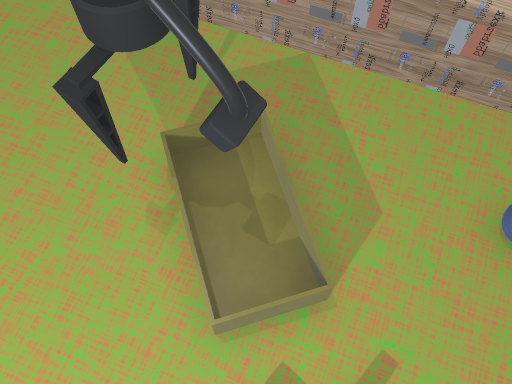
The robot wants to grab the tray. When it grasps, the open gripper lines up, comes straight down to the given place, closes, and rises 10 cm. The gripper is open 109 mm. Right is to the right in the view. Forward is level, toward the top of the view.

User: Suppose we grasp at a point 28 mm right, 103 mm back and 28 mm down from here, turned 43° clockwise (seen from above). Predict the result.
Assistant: The fingers miss it, and close on air.
